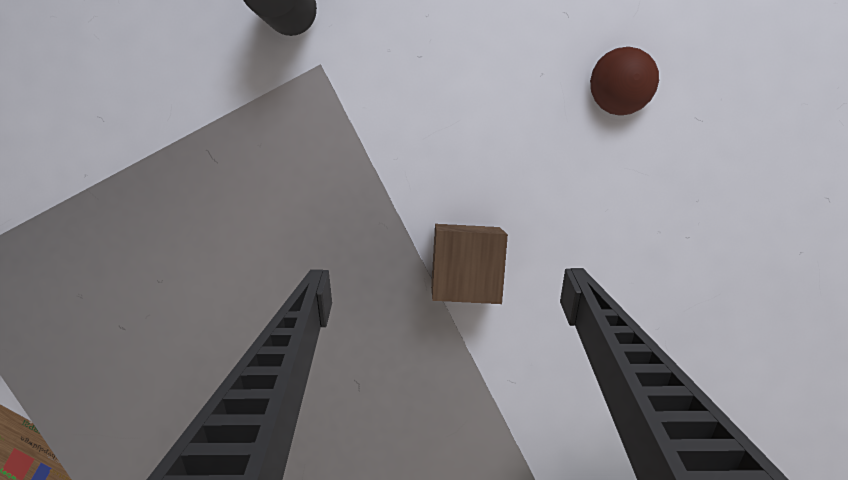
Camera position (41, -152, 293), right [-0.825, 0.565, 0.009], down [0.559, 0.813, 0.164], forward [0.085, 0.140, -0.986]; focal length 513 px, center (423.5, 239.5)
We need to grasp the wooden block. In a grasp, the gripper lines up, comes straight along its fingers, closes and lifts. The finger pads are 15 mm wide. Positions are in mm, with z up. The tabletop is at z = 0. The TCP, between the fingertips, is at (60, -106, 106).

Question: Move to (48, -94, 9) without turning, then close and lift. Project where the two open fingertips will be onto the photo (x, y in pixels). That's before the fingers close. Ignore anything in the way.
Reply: (389, 249) and (543, 248)

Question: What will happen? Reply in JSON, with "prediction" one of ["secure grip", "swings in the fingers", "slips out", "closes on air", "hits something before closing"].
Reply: {"prediction": "secure grip"}

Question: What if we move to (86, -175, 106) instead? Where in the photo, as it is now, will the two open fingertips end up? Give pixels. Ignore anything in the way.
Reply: (160, 175) and (401, 174)

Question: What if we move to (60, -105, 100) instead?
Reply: (335, 285) and (559, 284)

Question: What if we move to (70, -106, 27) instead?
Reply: (342, 260) and (506, 259)

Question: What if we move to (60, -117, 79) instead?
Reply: (326, 250) and (531, 249)

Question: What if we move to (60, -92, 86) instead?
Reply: (359, 302) and (567, 301)

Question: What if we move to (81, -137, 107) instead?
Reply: (235, 253) and (472, 252)

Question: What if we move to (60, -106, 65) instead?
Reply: (346, 263) and (537, 262)

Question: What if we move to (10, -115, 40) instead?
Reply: (425, 181) and (602, 180)
